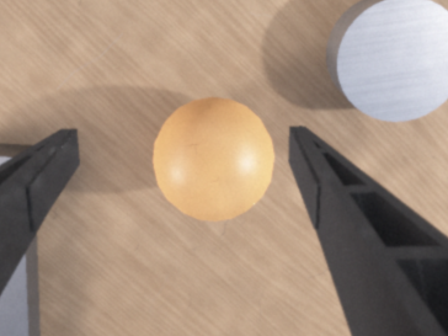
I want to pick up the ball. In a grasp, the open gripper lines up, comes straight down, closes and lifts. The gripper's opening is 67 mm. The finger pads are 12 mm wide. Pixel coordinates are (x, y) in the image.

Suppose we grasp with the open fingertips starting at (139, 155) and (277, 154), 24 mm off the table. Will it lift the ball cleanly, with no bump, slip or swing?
Yes
